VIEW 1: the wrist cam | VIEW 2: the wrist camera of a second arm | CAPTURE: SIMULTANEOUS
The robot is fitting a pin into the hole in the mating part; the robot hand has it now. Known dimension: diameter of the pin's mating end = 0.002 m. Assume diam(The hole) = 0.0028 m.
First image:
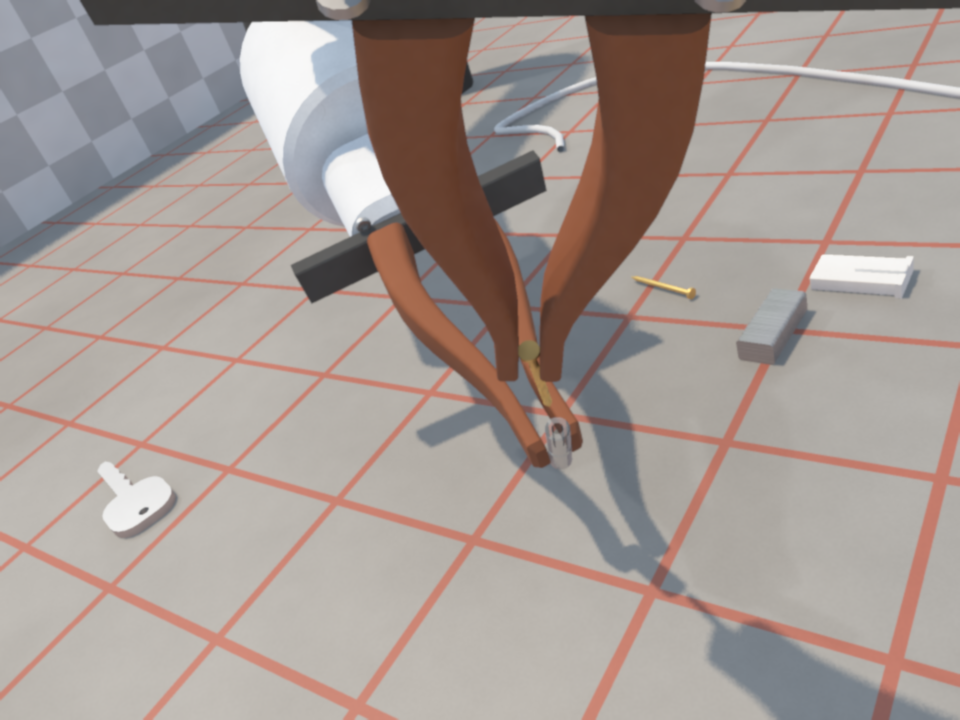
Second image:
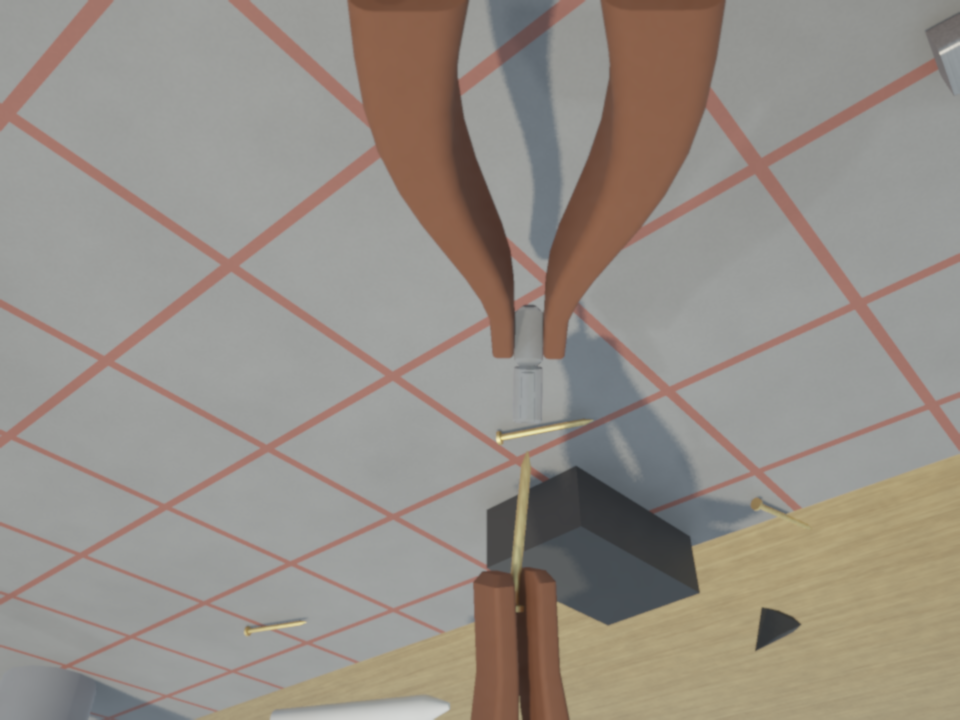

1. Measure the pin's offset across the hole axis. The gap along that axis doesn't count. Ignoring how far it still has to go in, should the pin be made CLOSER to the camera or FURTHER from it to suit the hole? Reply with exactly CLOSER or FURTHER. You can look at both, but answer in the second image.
FURTHER

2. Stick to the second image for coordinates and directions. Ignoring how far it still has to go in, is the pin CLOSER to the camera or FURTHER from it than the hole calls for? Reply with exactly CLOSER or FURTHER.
CLOSER
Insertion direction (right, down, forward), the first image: [0.12, 0.42, 0.90]
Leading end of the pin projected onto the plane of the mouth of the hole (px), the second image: (528, 421)
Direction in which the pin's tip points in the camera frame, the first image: [0.20, 0.42, 0.88]
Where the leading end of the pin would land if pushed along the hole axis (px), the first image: (550, 415)
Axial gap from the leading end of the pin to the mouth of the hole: 5.9 mm
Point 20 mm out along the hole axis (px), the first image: (553, 395)

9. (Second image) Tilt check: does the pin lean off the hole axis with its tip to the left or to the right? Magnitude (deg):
Right, 4 degrees

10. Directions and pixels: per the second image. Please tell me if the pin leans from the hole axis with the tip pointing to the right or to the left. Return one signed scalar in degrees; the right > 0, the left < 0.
4

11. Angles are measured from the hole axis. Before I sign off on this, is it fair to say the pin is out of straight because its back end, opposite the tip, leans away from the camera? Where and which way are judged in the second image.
No

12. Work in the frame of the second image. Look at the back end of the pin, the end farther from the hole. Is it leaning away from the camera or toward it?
Toward it
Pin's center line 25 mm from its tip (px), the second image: (515, 582)
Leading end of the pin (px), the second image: (527, 451)
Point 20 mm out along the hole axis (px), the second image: (525, 524)
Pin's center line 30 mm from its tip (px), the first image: (528, 350)
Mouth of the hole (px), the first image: (557, 428)
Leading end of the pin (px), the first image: (549, 406)

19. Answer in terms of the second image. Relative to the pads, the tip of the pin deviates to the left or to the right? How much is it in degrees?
Right, 9 degrees
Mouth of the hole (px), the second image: (527, 422)

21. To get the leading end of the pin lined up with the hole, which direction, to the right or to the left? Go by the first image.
Right

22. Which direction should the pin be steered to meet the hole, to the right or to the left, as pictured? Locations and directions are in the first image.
It should be steered to the right.
